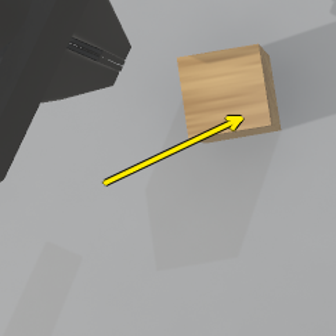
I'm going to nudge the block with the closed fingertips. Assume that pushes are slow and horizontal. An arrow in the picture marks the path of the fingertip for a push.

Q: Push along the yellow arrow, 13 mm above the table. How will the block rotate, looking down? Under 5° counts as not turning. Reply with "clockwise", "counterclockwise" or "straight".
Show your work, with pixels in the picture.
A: The push goes from (105, 182) to (240, 118).
In the picture, it goes mostly right.
The center of mass is at (230, 95).
The push's line passes below the center of mass.
Pushing right, below the center of mass, turns it counterclockwise.
Answer: counterclockwise
